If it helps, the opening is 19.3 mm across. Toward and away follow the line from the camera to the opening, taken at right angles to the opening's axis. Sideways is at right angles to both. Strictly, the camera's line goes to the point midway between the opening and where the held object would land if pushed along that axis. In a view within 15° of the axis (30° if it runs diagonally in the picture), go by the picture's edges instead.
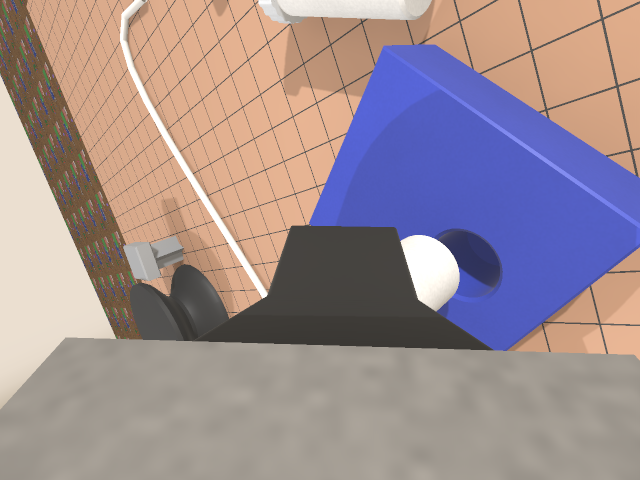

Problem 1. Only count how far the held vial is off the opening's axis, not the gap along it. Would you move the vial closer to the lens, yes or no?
Yes

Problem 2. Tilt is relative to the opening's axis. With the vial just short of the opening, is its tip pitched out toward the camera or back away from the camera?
Back away from the camera

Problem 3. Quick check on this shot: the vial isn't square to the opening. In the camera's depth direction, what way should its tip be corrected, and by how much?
Toward the camera, 4°

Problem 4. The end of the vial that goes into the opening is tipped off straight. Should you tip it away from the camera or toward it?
toward

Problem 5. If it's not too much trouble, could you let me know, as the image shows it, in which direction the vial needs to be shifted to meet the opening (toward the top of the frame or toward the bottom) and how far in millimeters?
Toward the bottom of the frame, 5 mm

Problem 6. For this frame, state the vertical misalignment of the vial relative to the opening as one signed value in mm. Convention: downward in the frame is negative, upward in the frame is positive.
+5 mm
